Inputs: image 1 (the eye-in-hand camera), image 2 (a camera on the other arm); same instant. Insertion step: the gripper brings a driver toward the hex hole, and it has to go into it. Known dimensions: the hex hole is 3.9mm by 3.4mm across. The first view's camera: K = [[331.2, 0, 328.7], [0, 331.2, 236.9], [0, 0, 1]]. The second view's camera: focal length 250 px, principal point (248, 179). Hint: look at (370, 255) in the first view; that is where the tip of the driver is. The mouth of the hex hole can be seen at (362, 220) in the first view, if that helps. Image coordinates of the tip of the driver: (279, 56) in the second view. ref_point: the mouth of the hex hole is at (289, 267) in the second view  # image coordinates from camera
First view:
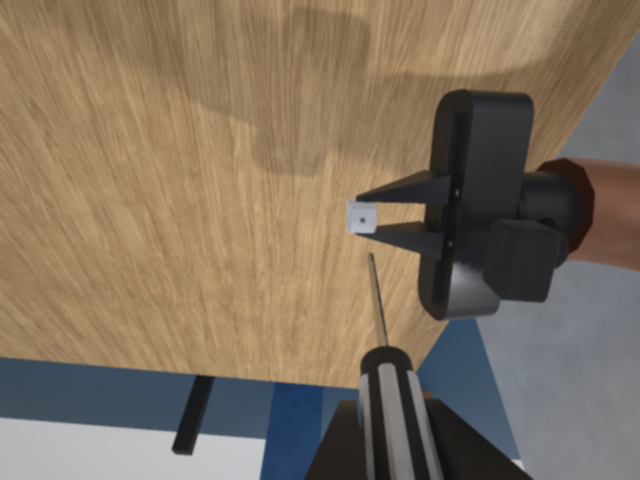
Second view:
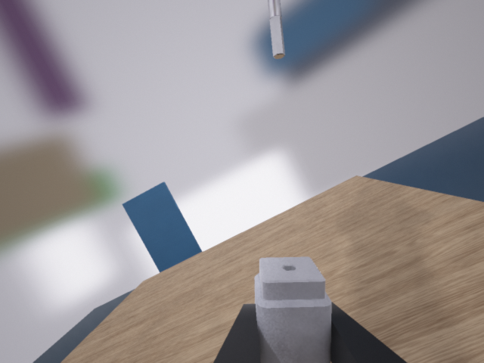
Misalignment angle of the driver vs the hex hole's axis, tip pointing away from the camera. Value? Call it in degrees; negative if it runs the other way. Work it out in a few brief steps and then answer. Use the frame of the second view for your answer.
Tip at (279, 56)
10 mm back along its center line: (275, 19)
If it were straight, that would be at (279, 17)
The difference has a component of 0.9 px away from the camera
At about 2.07 px/mm, that's 0.9 / 2.07 = 0.4 mm
Its rear end leans asin(0.4 / 10) = 2° that way, so its tip points towards the camera
Answer: -2

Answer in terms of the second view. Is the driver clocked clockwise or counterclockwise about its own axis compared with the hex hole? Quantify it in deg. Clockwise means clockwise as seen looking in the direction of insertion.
Can't tell exactly from this view: probably between 3° clockwise and 35° counterclockwise. I'd look again from closer, or from another side.

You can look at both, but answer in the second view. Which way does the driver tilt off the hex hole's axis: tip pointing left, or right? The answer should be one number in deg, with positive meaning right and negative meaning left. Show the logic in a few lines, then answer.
Tip at (279, 56)
10 mm back along its center line: (275, 19)
If it were straight, that would be at (279, 17)
The difference has a component of 3.4 px left
At about 3.78 px/mm, that's 3.4 / 3.78 = 0.9 mm
Its rear end leans asin(0.9 / 10) = 5° that way, so its tip points right
Answer: 5

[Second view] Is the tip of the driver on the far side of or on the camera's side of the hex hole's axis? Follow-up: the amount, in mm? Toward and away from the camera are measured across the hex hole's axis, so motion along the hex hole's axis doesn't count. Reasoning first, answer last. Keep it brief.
The second view: tip at (279, 56), hex hole at (289, 267)
The first view: tip at (370, 255), hex hole at (362, 220)
Let g be the gap along the axis, d the offset away from the second view's camera, and s the offset to the right in the second view
s ≈ -2.6 mm
In the second view it looks 53.5 mm out along the axis: 0.92 g + 0.4 d + 0.01 s = 53.5
In the first view it looks -3.1 mm across the axis (right is positive): -0.83 d + 0.56 s = -3.1
Solving: g = 57.3 mm, d = 2.0 mm
Answer: 2.0 mm to the far side

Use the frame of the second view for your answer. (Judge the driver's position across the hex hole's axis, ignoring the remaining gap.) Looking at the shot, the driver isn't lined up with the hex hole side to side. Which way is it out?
Left
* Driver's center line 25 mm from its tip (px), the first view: (373, 281)
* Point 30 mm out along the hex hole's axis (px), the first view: (368, 233)
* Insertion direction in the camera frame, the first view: [0.00, -0.28, 0.96]
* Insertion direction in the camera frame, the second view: [0.01, 1.00, 0.08]
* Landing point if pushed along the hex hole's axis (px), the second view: (280, 264)
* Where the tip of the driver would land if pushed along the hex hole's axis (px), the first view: (359, 224)

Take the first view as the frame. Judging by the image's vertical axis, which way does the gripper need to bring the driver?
Up
